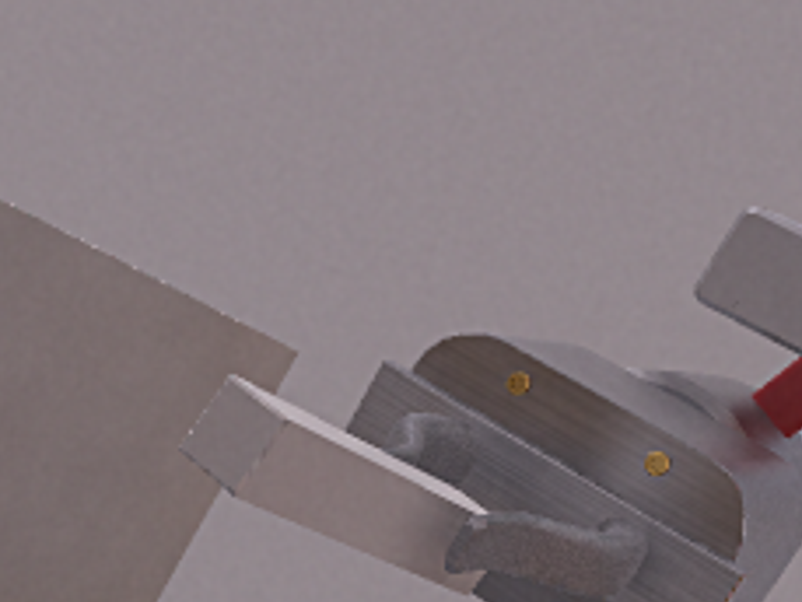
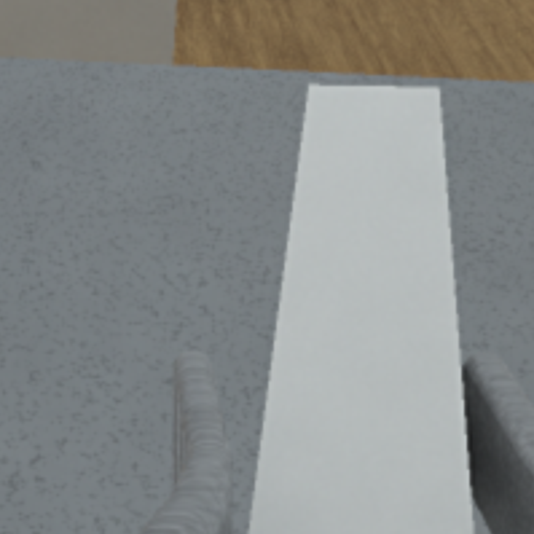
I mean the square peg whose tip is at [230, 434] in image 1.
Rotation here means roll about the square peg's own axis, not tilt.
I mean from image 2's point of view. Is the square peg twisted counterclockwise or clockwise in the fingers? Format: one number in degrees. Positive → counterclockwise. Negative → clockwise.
3.9
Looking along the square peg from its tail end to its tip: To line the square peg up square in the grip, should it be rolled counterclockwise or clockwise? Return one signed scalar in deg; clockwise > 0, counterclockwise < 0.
3.9
